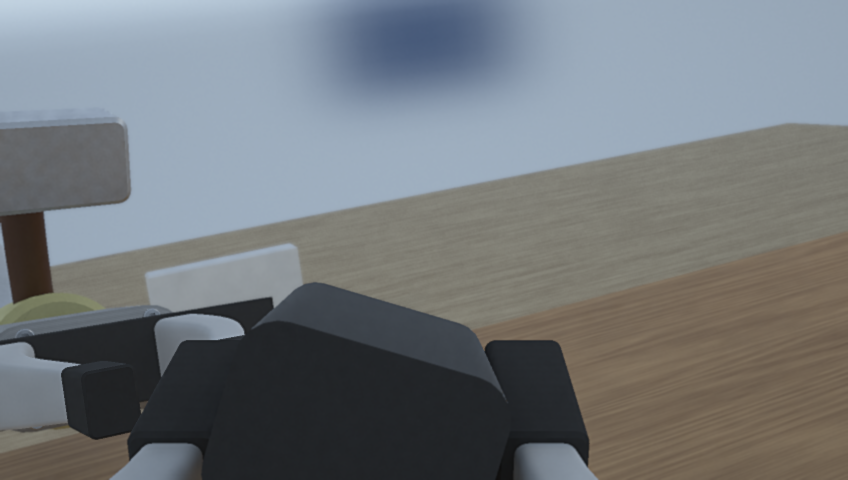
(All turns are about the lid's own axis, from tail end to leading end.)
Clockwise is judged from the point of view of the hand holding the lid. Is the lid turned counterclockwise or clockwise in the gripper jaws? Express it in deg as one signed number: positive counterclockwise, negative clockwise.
-17
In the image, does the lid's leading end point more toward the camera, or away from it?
Away
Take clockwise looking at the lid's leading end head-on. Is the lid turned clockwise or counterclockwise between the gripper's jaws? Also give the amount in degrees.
Counterclockwise, 17 degrees
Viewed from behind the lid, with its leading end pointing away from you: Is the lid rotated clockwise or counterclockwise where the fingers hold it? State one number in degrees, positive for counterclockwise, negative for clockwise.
-17
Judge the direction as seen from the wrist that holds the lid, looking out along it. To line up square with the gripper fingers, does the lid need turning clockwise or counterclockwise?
Counterclockwise
